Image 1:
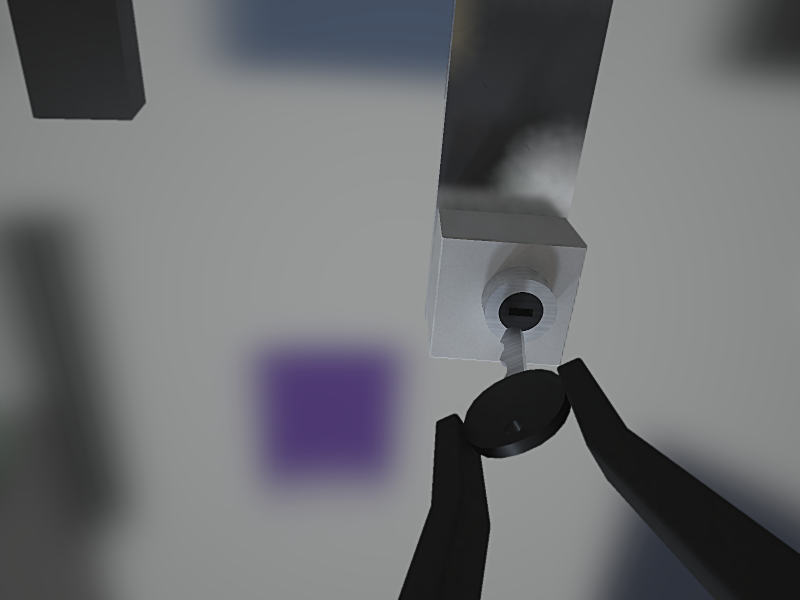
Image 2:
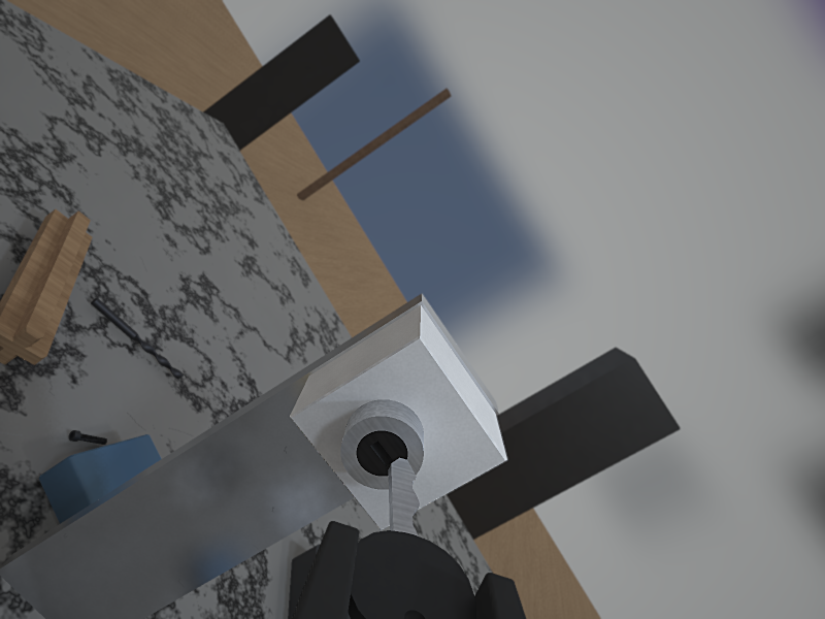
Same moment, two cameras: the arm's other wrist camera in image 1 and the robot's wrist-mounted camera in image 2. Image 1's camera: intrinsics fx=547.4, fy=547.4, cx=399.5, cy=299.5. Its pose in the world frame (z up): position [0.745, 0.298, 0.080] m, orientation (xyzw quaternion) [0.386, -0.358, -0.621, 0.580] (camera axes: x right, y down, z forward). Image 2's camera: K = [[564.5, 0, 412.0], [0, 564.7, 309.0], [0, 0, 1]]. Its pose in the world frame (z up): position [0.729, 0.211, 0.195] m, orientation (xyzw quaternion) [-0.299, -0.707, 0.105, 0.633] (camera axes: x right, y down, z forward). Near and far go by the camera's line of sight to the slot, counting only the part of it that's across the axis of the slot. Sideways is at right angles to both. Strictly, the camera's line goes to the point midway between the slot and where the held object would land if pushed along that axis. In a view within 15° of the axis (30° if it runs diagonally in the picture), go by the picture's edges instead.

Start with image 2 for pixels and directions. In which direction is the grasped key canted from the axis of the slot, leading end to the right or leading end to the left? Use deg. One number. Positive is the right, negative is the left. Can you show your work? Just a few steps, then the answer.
Leading end at (402, 462)
30 mm back along its center line: (408, 566)
If it were straight, that would be at (395, 554)
The difference has a component of 14.3 px to the right
At about 5.56 px/mm, that's 14.3 / 5.56 = 2.6 mm
Its rear end leans asin(2.6 / 30) = 5° that way, so its leading end points to the left
So: -5
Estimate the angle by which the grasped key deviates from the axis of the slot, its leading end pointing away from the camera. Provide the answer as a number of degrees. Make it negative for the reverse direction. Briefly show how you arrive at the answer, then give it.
Leading end at (402, 462)
30 mm back along its center line: (408, 566)
If it were straight, that would be at (395, 554)
The difference has a component of 12.3 px further from the camera
At about 4.61 px/mm, that's 12.3 / 4.61 = 2.7 mm
Its rear end leans asin(2.7 / 30) = 5° that way, so its leading end points nearer to the camera
So: -5
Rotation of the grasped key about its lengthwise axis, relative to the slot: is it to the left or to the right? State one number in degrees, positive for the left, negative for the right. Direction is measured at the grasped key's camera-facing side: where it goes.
+35
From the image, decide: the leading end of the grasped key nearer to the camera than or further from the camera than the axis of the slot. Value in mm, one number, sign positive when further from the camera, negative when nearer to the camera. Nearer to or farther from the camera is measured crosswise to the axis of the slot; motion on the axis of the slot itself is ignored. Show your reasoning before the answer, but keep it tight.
Image 2: leading end at (402, 462), slot at (382, 453)
Image 1: leading end at (510, 330), slot at (520, 312)
Let g be the gap along the axis, d the offset away from image 2's camera, and s the offset to the right in image 2
s ≈ 4.8 mm
In image 2 it looks 1.3 mm out along the axis: 0.52 g + 0.85 d - 0.03 s = 1.3
In image 1 it looks 3.9 mm out along the axis: 0.49 g - 0.8 d + 0.35 s = 3.9
Solving: g = 3.7 mm, d = -0.5 mm
So: -0.5
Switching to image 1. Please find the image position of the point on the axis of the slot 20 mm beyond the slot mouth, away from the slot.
(535, 350)
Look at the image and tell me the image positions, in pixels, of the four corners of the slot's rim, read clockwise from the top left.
(509, 307), (533, 309), (532, 316), (508, 315)
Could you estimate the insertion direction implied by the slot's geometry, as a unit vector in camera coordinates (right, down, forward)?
[0.03, -0.44, 0.90]
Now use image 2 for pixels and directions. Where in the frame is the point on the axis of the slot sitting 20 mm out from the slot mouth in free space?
(374, 506)
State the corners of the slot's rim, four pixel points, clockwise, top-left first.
(370, 445), (378, 440), (394, 461), (385, 466)
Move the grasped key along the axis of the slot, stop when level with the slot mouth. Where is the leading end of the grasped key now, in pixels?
(402, 453)
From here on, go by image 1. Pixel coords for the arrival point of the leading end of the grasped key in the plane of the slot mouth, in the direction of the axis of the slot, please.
(508, 324)
